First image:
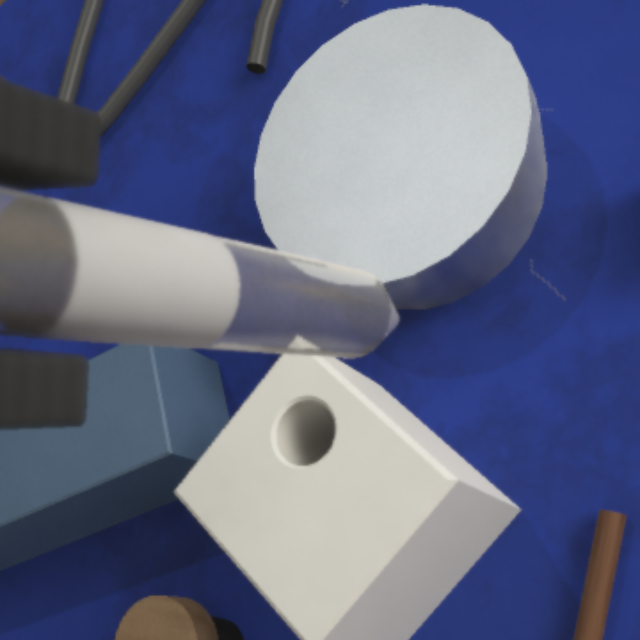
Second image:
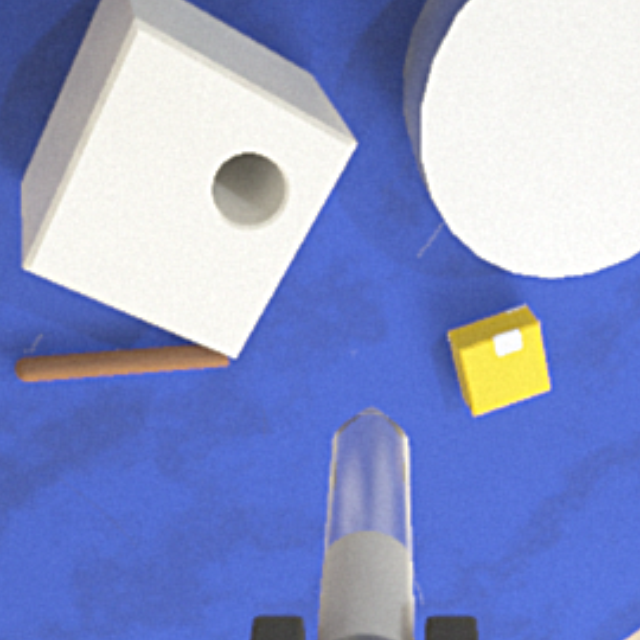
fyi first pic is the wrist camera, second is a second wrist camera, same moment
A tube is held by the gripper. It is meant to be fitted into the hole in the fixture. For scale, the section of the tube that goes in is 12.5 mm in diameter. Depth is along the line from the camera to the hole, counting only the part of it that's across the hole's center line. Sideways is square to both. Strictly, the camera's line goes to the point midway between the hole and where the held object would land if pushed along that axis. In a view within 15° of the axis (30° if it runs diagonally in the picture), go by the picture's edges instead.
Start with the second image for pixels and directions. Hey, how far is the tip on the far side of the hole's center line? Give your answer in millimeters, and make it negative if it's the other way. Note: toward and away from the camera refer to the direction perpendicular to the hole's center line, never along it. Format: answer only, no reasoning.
32.4
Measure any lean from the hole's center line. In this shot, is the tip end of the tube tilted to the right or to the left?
It's tilted to the right.
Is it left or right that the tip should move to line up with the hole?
left
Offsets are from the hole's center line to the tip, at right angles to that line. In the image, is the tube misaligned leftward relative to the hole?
No
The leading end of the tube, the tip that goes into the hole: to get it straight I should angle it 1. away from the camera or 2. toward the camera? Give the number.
2
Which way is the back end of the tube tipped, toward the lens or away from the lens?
Toward the lens
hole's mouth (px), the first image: (303, 432)
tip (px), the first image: (389, 319)
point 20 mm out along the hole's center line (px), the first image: (248, 408)
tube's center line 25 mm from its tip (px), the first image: (296, 305)
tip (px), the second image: (371, 415)
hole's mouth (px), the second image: (249, 190)
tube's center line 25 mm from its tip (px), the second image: (369, 492)
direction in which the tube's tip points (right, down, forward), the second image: [0.00, -0.59, 0.81]
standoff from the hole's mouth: 30.7 mm
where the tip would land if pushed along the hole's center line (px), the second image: (334, 333)
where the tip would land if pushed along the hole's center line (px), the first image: (457, 371)
